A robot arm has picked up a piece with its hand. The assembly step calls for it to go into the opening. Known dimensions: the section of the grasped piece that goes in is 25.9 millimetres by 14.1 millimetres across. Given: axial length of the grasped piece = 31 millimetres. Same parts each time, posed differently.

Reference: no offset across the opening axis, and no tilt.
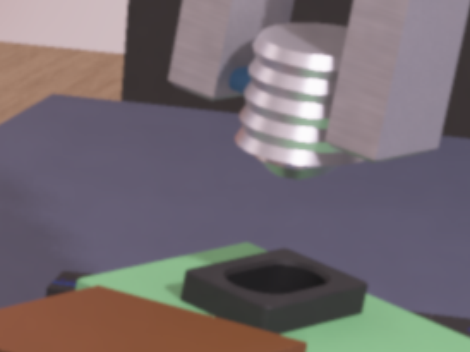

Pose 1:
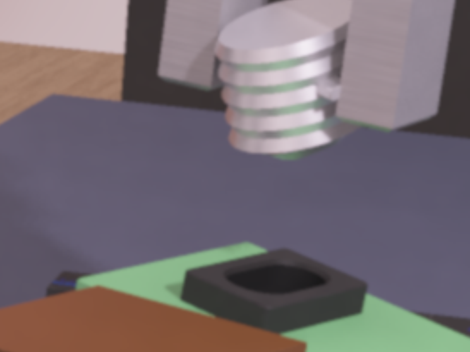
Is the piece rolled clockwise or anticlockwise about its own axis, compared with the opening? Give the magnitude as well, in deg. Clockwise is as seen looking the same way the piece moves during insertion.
18° clockwise
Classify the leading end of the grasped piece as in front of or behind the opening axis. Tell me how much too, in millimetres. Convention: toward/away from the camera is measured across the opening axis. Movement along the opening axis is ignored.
6.7 mm behind
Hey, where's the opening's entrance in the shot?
(277, 276)
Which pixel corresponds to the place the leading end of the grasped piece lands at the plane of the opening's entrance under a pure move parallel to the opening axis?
(282, 267)
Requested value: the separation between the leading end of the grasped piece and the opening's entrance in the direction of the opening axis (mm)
29.5

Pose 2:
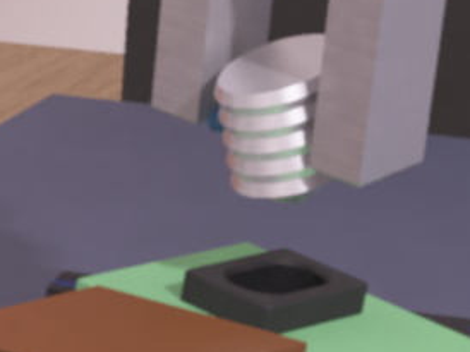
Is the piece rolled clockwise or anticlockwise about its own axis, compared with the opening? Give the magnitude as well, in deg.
1° anticlockwise
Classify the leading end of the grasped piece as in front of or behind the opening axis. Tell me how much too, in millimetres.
2.4 mm behind
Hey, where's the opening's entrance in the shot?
(277, 276)
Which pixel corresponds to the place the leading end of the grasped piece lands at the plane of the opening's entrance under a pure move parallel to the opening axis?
(285, 274)
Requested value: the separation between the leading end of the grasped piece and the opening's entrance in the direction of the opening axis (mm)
21.0

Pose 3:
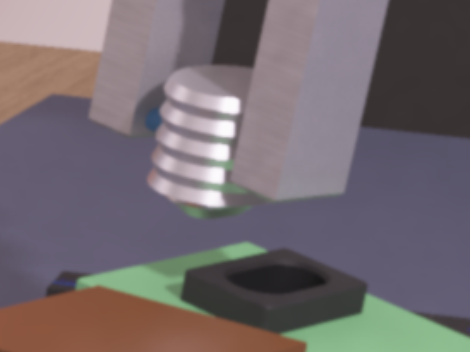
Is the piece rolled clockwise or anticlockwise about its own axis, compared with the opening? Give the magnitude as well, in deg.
4° clockwise
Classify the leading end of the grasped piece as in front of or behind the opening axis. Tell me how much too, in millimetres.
0.9 mm behind
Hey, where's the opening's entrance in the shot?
(277, 276)
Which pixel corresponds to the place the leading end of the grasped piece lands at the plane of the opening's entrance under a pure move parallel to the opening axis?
(202, 260)
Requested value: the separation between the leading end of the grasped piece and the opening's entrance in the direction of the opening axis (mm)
12.2

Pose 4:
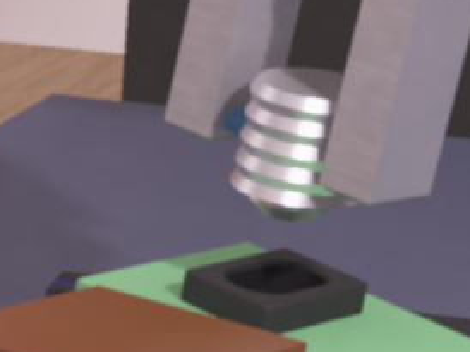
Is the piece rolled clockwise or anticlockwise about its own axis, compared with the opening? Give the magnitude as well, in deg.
0°
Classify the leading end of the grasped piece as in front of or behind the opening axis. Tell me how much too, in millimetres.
3.8 mm behind
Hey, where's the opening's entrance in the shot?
(277, 276)
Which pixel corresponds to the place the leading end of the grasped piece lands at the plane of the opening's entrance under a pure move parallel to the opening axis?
(279, 271)
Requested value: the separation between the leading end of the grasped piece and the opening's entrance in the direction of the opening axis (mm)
14.2

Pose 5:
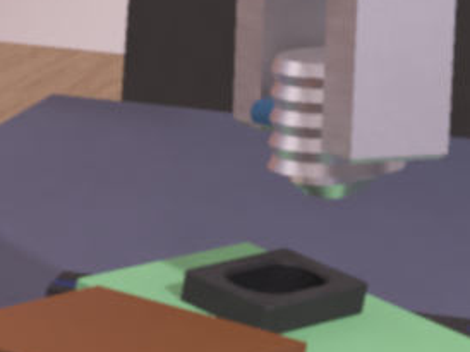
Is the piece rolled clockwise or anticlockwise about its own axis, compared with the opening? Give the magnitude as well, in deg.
4° anticlockwise
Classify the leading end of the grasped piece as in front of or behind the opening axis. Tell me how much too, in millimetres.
6.6 mm in front
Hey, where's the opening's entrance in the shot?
(277, 276)
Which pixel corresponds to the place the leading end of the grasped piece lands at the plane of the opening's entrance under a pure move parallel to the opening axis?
(314, 293)
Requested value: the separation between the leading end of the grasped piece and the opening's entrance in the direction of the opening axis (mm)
24.2
